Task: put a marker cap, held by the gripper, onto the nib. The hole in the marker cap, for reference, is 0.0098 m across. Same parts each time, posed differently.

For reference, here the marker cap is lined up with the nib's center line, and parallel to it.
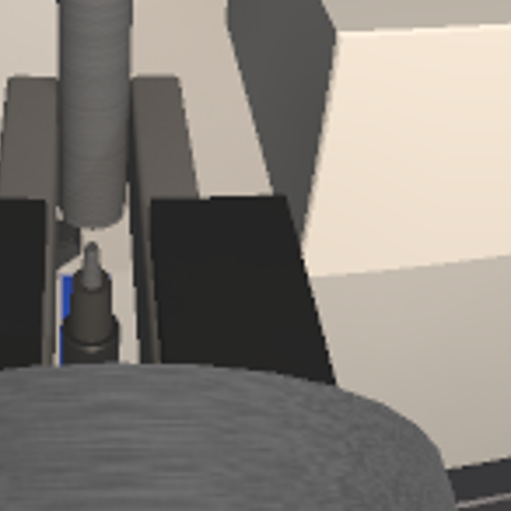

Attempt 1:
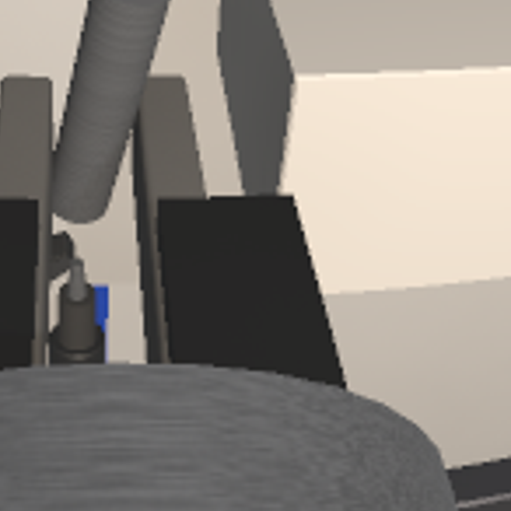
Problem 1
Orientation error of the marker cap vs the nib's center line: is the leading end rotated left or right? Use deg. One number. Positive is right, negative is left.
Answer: -9
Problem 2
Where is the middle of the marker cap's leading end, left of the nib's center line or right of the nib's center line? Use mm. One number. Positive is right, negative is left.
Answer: 0
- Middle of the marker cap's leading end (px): (76, 199)
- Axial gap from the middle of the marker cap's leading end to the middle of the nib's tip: 23 mm

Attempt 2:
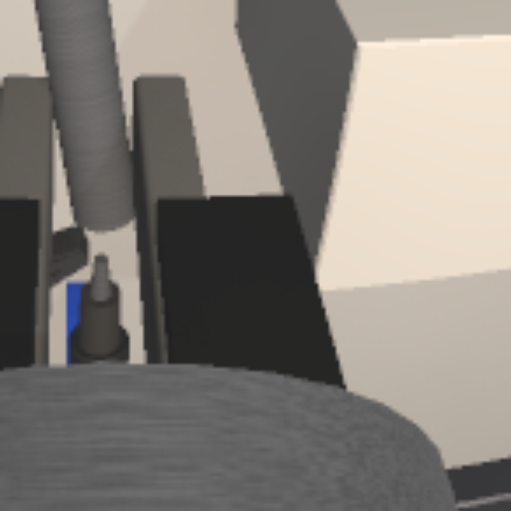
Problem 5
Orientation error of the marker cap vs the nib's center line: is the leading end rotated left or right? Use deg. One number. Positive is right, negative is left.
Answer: +9
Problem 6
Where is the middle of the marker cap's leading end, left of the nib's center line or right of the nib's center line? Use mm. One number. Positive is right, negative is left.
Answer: +1
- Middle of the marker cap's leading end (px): (105, 213)
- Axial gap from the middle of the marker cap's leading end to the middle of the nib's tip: 11 mm

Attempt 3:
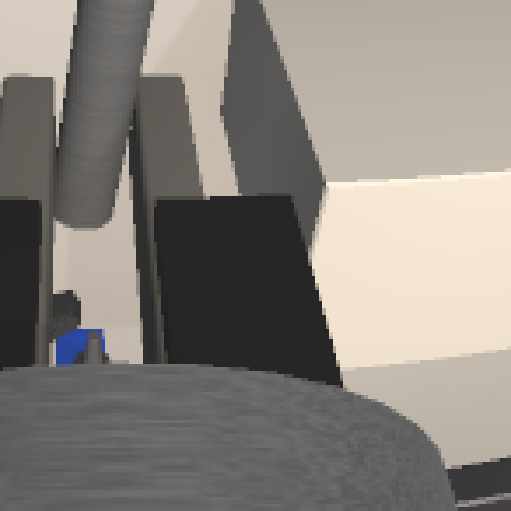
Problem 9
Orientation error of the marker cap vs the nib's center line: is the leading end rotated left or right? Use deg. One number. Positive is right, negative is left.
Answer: -5
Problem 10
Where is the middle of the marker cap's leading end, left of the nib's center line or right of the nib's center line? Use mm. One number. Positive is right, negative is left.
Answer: -4
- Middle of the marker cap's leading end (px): (80, 208)
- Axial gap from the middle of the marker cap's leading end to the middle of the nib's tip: 39 mm

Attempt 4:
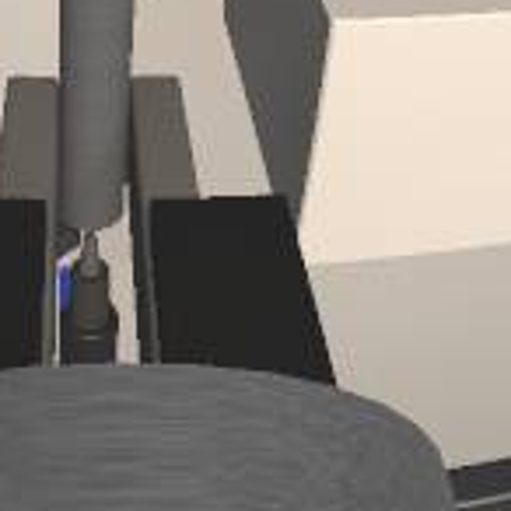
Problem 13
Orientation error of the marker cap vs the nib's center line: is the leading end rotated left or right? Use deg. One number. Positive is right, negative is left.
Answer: -1
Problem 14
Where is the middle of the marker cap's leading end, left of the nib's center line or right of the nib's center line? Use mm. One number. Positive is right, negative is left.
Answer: 0
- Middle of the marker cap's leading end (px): (91, 210)
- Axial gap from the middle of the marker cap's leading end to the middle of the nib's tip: 10 mm

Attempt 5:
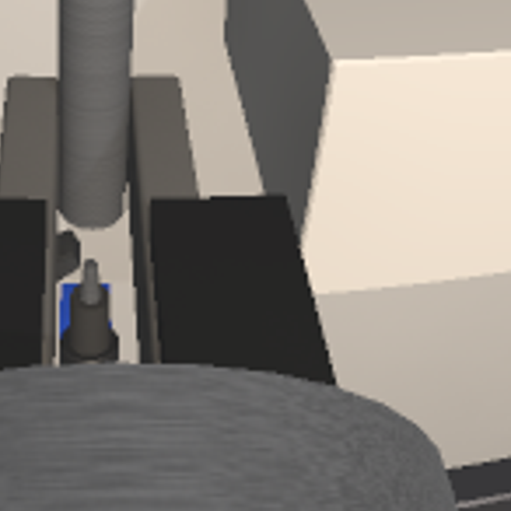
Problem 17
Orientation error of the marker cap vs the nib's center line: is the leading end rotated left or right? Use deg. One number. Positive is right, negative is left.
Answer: 0
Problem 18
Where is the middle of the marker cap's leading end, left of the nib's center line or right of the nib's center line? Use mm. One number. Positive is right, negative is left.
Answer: 0
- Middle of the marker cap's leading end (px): (91, 208)
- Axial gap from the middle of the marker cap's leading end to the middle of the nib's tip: 16 mm

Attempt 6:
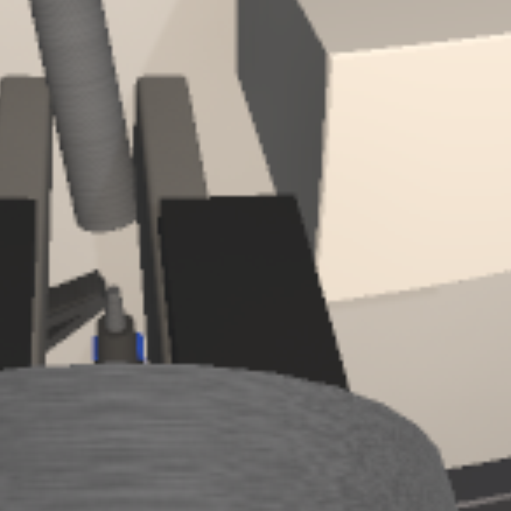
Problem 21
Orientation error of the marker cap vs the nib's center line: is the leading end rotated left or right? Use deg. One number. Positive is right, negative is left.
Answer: +7
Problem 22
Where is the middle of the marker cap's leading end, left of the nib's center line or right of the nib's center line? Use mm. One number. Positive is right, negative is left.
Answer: 0
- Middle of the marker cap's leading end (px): (109, 217)
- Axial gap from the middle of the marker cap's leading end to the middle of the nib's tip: 23 mm

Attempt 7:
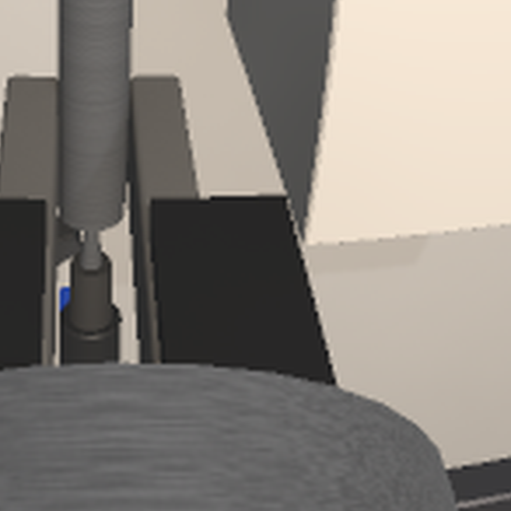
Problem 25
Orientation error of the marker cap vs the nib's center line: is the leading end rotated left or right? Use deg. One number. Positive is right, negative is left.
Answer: 0
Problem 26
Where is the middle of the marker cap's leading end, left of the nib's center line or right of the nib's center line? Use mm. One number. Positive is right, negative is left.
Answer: 0
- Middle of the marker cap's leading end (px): (91, 212)
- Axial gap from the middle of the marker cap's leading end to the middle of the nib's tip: 3 mm
